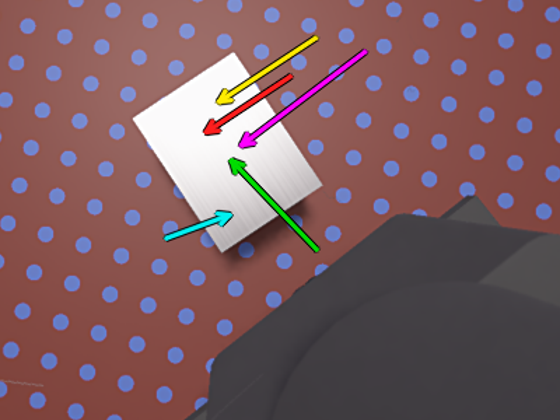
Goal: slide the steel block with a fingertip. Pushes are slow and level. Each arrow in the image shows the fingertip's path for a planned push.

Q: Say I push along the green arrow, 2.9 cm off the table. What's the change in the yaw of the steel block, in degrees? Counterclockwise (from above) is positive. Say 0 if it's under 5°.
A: 0
